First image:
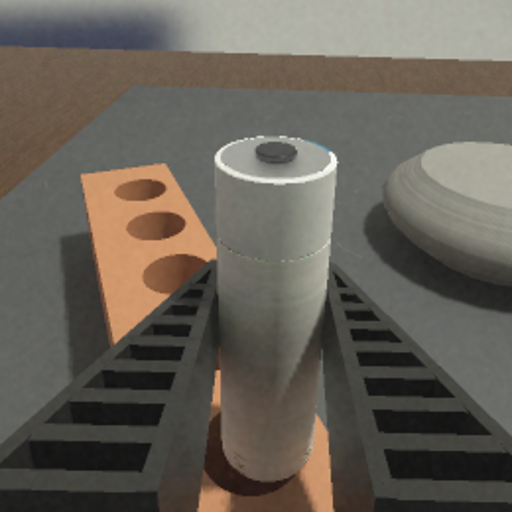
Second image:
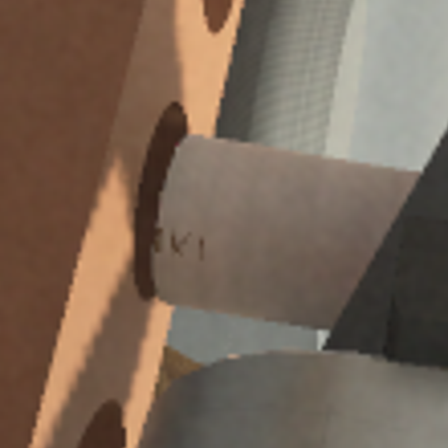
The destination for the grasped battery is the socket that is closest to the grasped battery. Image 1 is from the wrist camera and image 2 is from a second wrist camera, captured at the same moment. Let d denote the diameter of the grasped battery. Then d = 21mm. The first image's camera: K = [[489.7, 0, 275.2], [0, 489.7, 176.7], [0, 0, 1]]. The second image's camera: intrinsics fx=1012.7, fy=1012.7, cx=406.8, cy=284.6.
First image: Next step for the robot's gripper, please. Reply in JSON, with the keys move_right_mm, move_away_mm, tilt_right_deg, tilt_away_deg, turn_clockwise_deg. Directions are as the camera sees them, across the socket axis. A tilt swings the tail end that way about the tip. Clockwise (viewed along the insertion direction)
{"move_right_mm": -3.6, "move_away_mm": -0.8, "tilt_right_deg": 0, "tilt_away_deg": 0, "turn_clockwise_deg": 0}

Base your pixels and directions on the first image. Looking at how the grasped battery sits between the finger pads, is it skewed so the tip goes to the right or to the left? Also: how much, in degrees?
0.0 degrees
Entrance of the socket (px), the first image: (252, 444)
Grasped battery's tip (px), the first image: (267, 438)
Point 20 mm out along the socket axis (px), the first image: (252, 379)
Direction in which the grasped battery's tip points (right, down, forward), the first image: [-0.03, 0.91, 0.41]
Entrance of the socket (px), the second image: (163, 201)
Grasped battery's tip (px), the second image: (176, 218)
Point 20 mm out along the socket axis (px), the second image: (329, 230)
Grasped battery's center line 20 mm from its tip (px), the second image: (337, 245)
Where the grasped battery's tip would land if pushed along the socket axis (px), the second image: (167, 217)
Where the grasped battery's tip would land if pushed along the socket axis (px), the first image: (267, 441)
